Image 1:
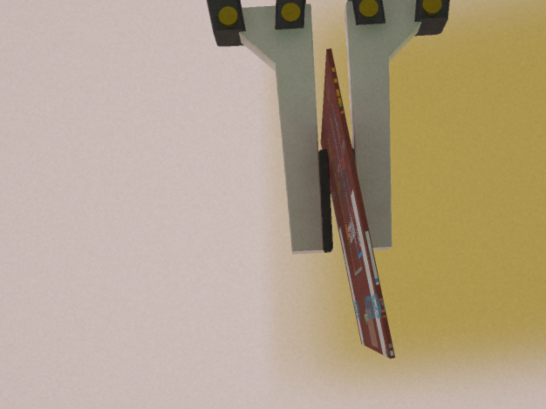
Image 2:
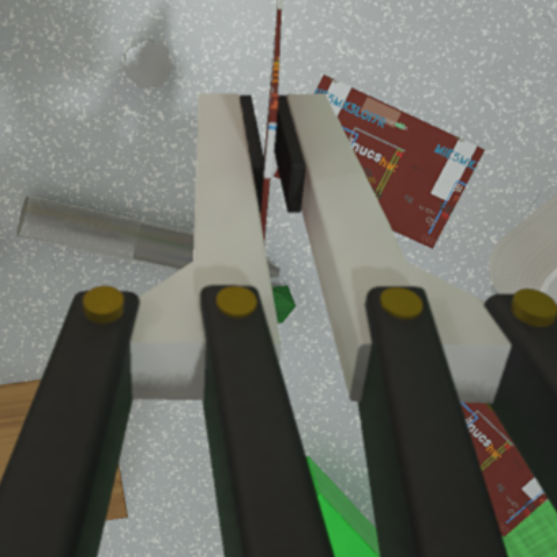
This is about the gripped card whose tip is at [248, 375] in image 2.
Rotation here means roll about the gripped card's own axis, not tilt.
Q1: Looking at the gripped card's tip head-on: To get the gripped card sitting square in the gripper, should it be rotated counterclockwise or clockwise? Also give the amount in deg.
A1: Clockwise, 8 degrees
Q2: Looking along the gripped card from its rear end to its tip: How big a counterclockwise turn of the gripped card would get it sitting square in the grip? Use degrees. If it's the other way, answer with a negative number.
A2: +8
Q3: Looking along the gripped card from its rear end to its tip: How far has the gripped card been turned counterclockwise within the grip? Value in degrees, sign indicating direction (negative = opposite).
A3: -8
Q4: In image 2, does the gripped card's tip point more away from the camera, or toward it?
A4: Away
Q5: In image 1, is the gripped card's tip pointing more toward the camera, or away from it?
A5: Toward
